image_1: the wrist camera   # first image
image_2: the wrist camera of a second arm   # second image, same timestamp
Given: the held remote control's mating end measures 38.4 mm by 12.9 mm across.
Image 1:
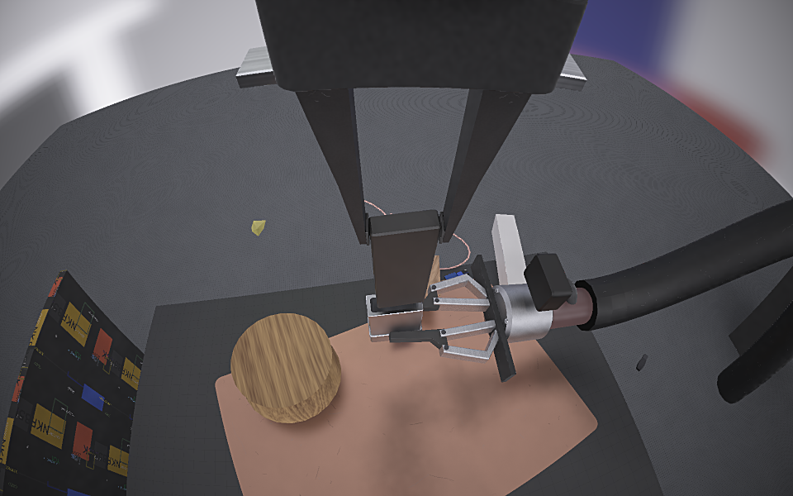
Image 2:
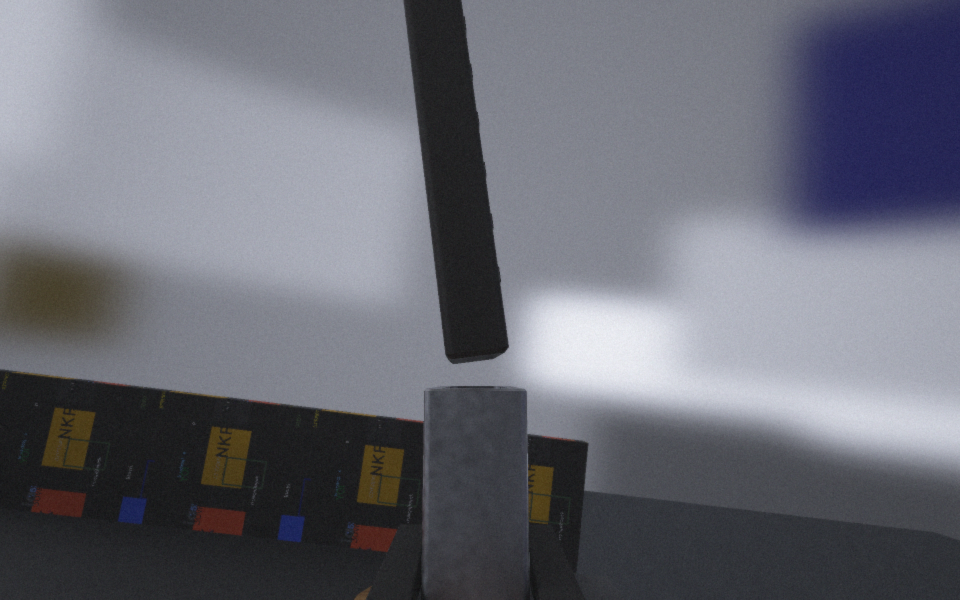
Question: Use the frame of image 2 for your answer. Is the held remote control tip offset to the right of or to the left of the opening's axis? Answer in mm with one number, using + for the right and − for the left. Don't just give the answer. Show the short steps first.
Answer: Tip at [475, 359], opening at [475, 387]
Gap along the axis ≈ 6.5 mm
Pushed straight in, it lands at [475, 387]
Its miss has a component of 0.2 px to the left
Scale that way ≈ 4.25 px/mm
Offset = 0.2 / 4.25 = 0.0 mm
Final answer: 0.0
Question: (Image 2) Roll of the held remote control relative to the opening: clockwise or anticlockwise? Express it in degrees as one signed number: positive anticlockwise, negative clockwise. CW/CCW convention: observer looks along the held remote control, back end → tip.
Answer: 2
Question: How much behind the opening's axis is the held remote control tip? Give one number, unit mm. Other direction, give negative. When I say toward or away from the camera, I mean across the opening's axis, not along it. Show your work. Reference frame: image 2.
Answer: Image 2: tip at [475, 359], opening at [475, 387]
Image 1: tip at [399, 298], opening at [394, 302]
Let g be the gap along the axis, d the offset away from image 2's camera, and s the offset to the right in image 2
s ≈ 0.0 mm
In image 2 it looks 6.4 mm out along the axis: 1.0 g + 0.01 d = 6.4
In image 1 it looks 4.7 mm across the axis (right is positive): -0.99 d - 0.1 s = 4.7
Solving: g = 6.4 mm, d = -4.7 mm
Final answer: -4.7
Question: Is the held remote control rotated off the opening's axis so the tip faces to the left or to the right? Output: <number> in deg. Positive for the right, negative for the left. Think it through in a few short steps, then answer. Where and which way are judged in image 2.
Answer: Tip at [475, 359]
50 mm back along its center line: [449, 157]
If it were straight, that would be at [475, 156]
The difference has a component of 25.6 px to the left
At about 4.04 px/mm, that's 25.6 / 4.04 = 6.3 mm
Its back end leans asin(6.3 / 50) = 7° that way, so its tip points to the right
Final answer: 7
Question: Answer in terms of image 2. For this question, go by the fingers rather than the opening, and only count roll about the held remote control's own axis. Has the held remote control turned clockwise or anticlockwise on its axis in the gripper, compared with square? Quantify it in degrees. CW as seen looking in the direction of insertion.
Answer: Anticlockwise, 7°
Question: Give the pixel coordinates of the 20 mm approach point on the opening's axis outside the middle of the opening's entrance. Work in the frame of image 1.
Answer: [393, 290]
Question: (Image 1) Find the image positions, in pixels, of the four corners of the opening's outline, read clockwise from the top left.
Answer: [369, 298], [416, 292], [419, 307], [371, 312]
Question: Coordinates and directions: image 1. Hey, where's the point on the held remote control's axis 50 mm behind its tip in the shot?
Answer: [401, 271]
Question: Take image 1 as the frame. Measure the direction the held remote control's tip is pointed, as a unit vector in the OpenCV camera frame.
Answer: [-0.02, 0.50, 0.87]
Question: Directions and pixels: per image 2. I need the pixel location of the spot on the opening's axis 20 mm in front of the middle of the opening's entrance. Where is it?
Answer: [475, 304]
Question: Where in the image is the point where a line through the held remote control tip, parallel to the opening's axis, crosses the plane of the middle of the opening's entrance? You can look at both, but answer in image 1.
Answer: [399, 302]
